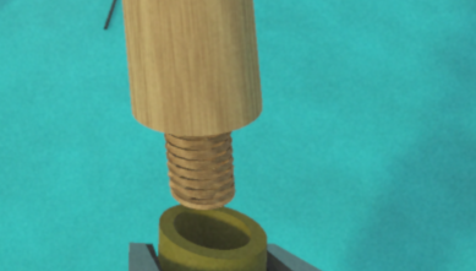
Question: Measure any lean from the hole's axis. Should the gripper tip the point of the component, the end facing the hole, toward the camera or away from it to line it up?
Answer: Toward the camera

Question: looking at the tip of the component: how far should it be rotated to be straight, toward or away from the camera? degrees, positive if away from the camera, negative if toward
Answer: -9.6°

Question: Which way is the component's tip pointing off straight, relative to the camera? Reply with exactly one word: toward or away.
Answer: away

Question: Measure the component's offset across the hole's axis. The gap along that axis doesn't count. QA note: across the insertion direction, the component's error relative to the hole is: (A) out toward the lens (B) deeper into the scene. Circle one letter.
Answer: B

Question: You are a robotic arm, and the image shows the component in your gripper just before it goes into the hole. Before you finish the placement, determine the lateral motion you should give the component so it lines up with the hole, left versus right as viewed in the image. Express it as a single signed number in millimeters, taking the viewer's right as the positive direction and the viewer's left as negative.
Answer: +2.4 mm

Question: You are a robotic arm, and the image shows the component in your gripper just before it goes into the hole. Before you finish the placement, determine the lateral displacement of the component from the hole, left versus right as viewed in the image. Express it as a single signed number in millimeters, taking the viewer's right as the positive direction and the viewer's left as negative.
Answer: -2.4 mm

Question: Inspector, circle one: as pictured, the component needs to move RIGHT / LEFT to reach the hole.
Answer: Right

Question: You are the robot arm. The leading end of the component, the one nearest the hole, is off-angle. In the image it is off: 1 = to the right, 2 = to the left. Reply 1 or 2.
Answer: 1

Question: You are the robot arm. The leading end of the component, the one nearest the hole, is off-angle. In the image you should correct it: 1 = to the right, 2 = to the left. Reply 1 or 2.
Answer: 2

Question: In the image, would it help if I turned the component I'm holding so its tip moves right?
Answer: No
